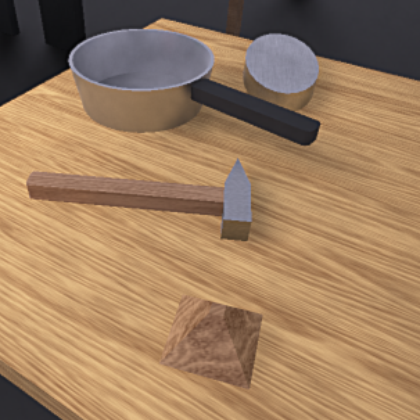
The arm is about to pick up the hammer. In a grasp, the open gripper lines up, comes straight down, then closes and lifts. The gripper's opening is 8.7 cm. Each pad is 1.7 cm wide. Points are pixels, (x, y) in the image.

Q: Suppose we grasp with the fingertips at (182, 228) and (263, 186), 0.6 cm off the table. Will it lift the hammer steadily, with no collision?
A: Yes
